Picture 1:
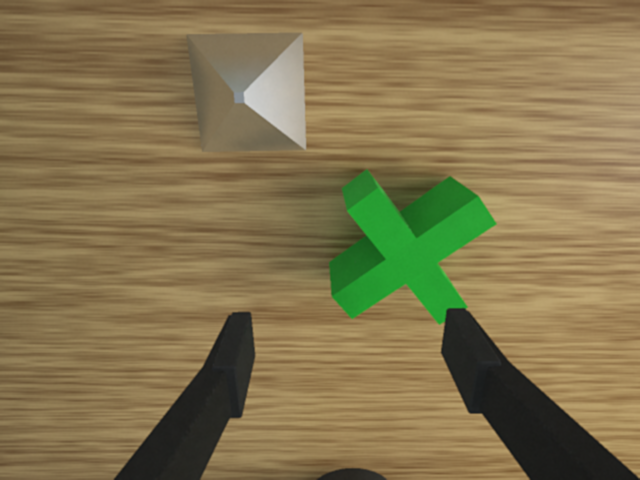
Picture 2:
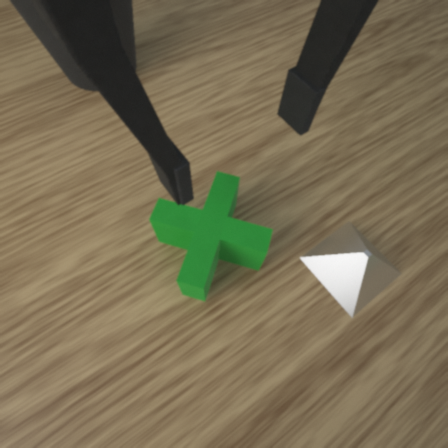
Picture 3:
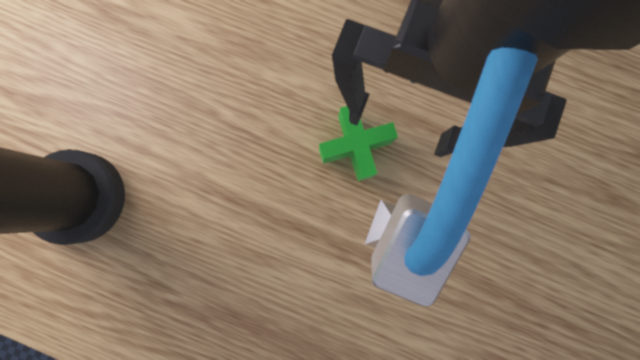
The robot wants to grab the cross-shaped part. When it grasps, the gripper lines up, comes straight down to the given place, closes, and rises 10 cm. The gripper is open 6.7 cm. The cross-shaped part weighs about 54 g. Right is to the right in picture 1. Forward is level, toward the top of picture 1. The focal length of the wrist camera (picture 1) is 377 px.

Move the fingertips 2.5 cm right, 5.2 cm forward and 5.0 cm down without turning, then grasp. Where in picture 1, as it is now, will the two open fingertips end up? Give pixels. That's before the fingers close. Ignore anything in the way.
(323, 158) and (481, 156)

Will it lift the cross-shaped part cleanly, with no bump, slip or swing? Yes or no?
No
